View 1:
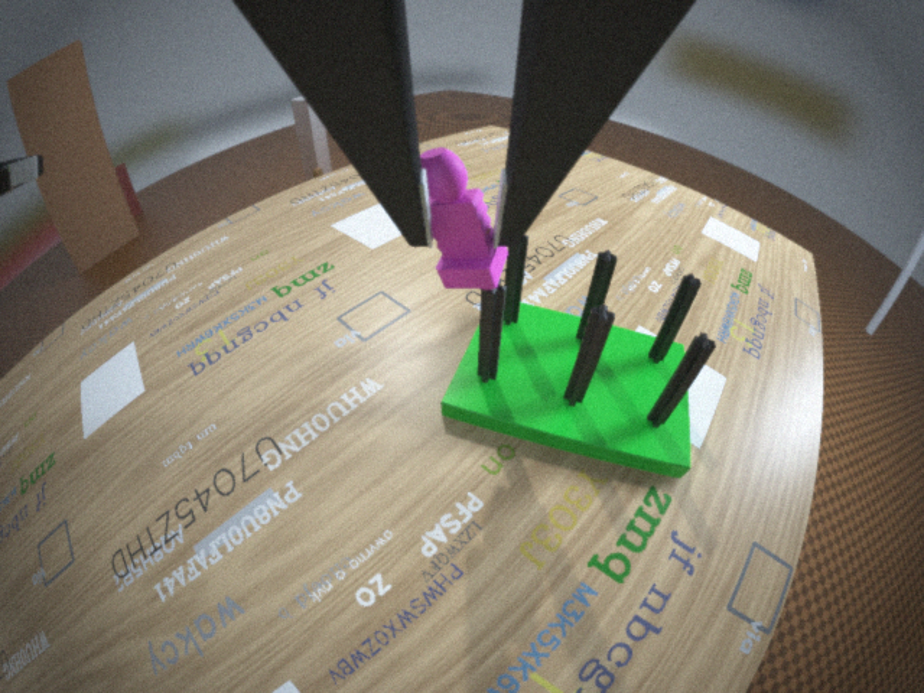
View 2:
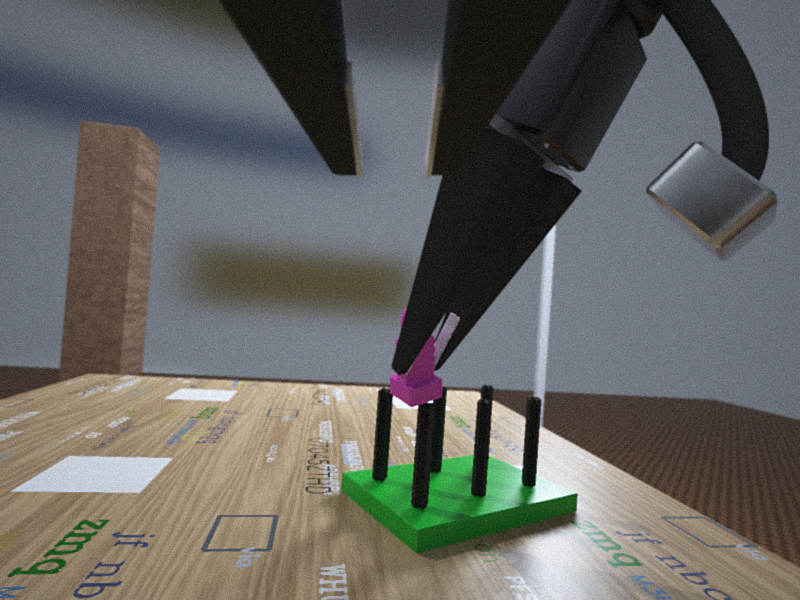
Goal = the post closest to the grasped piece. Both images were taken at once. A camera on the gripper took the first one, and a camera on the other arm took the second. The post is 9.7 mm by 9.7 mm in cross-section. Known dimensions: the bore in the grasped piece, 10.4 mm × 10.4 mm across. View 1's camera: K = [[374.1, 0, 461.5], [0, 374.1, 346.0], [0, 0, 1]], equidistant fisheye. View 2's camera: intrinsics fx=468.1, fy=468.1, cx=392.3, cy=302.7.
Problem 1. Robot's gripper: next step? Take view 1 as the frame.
Swing the grasped piece's back end 16° right and 8° farther from the camera, pivoting on its bottom. Shift the grasped piece 7.1 mm right and 2.5 mm closer to the camera. Then push it straight on.
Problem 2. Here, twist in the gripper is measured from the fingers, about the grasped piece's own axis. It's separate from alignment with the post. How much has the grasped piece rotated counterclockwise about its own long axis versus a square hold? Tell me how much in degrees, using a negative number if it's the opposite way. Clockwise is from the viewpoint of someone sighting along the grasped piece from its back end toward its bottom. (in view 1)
-18
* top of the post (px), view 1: (494, 283)
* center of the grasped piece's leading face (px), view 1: (476, 269)
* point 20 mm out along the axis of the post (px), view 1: (496, 239)
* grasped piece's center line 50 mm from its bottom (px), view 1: (434, 156)
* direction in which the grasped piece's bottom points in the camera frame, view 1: [0.28, 0.58, 0.76]
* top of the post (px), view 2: (426, 402)
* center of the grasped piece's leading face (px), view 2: (415, 395)
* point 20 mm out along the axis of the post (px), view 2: (429, 367)
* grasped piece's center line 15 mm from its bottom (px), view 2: (415, 370)
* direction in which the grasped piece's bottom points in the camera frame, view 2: [0.02, 0.96, 0.27]
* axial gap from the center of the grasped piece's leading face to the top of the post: 4.4 mm
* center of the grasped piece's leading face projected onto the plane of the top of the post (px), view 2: (415, 403)
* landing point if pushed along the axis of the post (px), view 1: (476, 278)
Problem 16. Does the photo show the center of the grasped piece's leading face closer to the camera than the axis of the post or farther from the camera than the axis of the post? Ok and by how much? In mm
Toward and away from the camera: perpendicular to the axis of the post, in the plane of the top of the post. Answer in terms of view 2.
closer, 4.1 mm
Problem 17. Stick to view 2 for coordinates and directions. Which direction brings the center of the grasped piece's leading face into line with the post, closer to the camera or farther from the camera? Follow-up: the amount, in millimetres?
farther, 4.1 mm
